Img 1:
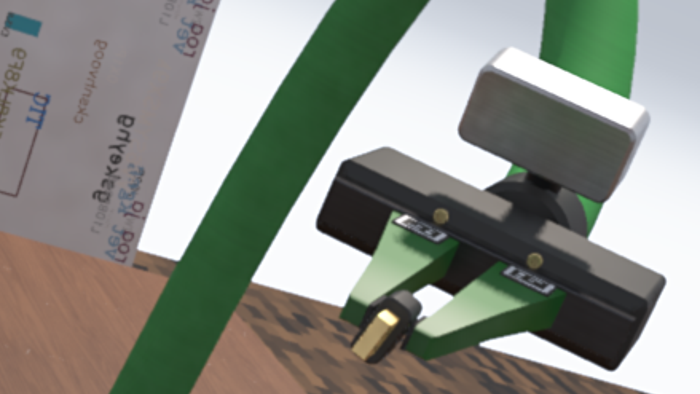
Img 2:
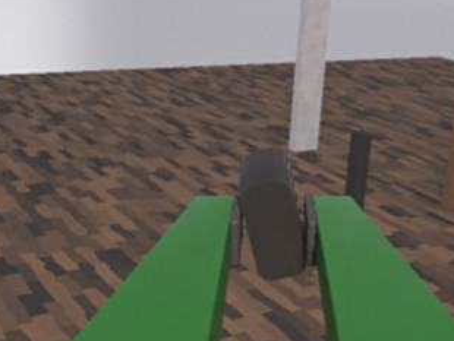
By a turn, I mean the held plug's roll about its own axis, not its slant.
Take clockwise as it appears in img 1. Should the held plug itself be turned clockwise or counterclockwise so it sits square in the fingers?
counterclockwise
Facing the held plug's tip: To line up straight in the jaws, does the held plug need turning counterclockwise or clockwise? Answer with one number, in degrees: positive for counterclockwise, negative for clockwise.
13
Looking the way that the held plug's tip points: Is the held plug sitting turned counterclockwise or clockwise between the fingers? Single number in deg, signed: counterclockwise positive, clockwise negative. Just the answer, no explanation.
13
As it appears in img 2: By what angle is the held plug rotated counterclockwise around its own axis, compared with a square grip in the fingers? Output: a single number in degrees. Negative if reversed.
13
